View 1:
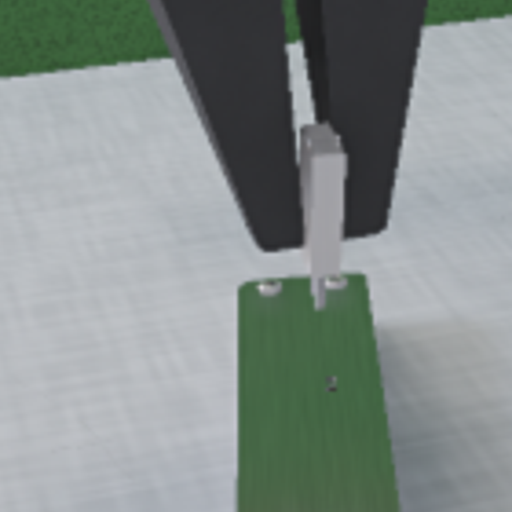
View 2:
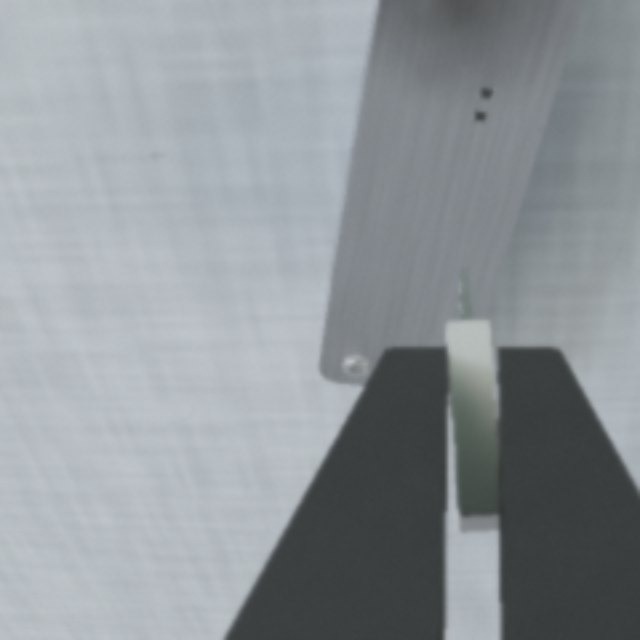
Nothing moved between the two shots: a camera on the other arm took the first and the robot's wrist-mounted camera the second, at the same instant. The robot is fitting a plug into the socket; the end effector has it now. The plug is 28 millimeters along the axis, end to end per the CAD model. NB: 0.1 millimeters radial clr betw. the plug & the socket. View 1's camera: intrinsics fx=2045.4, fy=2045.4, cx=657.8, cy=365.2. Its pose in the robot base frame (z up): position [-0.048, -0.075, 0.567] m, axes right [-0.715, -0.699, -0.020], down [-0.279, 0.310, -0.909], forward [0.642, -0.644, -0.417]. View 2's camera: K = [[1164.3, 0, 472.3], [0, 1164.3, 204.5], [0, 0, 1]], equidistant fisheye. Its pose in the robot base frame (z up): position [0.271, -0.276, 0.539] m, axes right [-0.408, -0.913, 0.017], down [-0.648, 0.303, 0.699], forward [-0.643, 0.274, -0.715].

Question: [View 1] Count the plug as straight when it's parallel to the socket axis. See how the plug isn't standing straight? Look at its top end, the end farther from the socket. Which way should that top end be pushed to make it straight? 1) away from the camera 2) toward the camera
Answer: 1

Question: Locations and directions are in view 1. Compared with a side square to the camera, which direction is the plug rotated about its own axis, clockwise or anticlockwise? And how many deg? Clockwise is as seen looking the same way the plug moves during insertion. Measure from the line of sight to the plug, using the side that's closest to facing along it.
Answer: Can't tell exactly from this view: somewhere between 16 degrees clockwise and 39 degrees anticlockwise. I'd look again from closer, or from another side.

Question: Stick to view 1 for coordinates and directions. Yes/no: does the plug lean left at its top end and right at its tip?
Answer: no

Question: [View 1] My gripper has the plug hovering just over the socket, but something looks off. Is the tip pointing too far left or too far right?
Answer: Too far left.

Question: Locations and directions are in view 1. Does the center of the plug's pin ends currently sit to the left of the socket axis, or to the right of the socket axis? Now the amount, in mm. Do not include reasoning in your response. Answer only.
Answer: Left, 0.8 mm

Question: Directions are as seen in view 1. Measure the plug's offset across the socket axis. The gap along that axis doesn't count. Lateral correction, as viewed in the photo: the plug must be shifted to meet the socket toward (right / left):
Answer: Right

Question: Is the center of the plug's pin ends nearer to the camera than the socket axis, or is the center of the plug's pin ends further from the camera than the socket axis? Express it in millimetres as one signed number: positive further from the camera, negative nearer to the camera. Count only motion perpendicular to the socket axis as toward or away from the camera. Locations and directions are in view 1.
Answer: -9.6

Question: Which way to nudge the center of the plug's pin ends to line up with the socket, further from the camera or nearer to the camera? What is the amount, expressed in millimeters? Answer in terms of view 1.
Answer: Further, 9.6 mm

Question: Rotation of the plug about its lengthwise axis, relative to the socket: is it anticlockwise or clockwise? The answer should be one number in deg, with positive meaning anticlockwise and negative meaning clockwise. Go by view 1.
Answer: 11

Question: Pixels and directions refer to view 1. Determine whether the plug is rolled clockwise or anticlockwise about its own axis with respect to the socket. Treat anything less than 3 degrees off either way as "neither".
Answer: Anticlockwise

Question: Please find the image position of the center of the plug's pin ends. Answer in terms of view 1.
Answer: (317, 298)

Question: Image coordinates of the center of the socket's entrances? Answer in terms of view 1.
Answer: (330, 384)

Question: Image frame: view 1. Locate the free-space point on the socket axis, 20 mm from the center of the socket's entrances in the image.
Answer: (319, 264)

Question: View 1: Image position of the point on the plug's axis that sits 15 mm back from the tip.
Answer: (320, 216)

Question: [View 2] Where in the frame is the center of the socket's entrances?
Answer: (484, 106)

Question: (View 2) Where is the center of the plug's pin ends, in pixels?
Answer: (464, 276)

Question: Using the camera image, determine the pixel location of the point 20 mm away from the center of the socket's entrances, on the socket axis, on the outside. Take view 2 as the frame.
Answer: (488, 227)

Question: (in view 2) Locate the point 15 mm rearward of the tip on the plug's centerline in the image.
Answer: (472, 403)

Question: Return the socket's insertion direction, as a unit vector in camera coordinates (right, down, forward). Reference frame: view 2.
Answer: [-0.02, -0.70, 0.72]

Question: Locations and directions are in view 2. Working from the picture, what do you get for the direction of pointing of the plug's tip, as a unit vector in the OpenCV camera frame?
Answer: [-0.06, -0.88, 0.48]

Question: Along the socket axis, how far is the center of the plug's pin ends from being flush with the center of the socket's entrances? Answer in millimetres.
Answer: 18.4 mm

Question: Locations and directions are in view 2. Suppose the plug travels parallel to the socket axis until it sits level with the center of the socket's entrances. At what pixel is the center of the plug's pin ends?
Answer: (462, 165)

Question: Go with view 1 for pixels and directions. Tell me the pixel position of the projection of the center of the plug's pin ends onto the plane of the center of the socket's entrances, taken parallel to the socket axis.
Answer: (328, 411)
